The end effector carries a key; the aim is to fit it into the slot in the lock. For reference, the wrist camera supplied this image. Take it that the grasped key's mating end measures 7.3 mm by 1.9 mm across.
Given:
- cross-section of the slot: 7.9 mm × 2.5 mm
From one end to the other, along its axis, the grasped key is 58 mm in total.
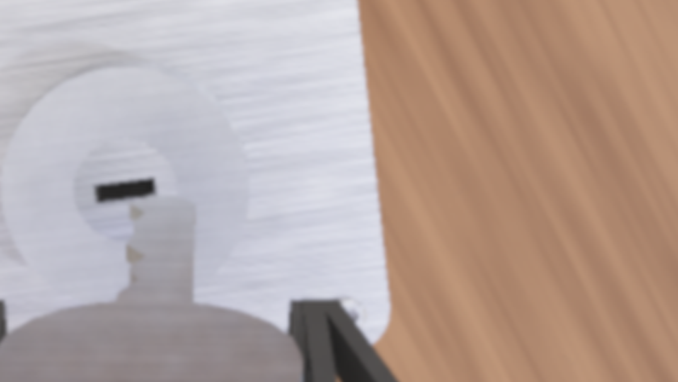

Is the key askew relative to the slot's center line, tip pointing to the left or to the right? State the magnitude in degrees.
1° right
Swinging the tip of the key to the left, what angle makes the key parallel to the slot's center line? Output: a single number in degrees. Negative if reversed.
1
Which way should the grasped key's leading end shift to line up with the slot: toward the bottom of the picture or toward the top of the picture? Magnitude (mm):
4.1 mm down
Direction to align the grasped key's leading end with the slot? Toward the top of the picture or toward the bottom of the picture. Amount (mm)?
4.1 mm down
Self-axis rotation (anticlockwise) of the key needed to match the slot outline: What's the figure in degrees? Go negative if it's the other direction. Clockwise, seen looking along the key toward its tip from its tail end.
7
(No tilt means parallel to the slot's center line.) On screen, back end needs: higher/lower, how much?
Higher, 6°
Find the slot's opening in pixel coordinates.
[125, 190]
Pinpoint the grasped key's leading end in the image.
[163, 202]
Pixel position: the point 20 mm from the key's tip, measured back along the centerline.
[157, 267]
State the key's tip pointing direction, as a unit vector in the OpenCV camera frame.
[0.04, -0.28, 0.96]
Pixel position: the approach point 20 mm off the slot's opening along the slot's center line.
[119, 227]
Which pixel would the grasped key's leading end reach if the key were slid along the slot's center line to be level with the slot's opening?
[164, 159]
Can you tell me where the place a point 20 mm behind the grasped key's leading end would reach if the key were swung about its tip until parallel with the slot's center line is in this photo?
[161, 247]
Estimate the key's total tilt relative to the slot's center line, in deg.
6
